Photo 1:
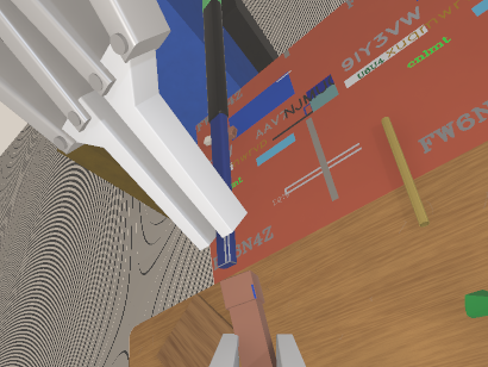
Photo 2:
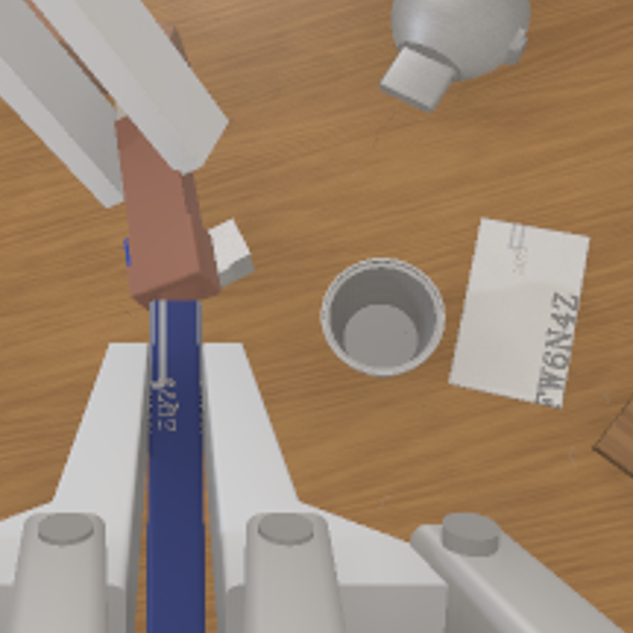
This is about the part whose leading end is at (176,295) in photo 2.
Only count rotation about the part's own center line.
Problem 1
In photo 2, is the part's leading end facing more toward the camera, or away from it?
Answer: Toward
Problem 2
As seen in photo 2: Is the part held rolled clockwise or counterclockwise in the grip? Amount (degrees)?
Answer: Clockwise, 21 degrees
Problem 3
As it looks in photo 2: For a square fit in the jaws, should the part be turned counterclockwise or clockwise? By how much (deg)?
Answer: Counterclockwise, 21 degrees
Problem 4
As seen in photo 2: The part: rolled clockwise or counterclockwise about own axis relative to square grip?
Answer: Clockwise
